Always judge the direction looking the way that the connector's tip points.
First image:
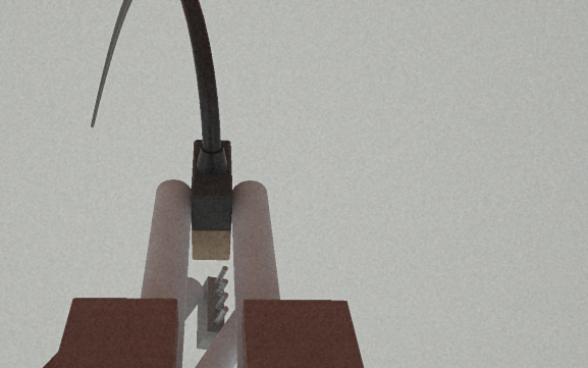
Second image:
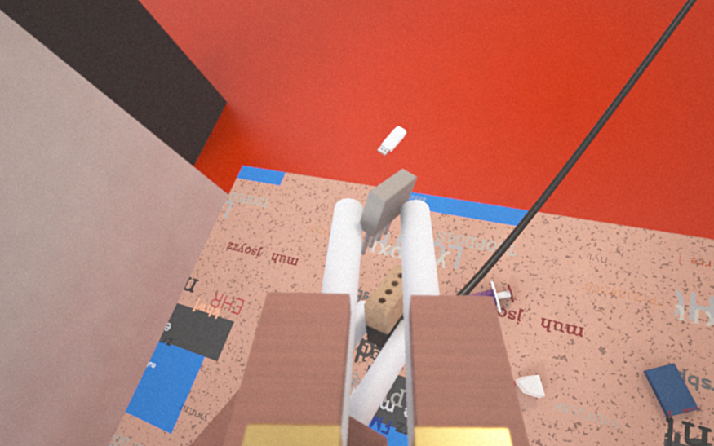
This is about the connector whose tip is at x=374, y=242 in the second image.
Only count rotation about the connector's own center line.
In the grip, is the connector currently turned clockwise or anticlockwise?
Clockwise

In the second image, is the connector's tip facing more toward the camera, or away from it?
Away
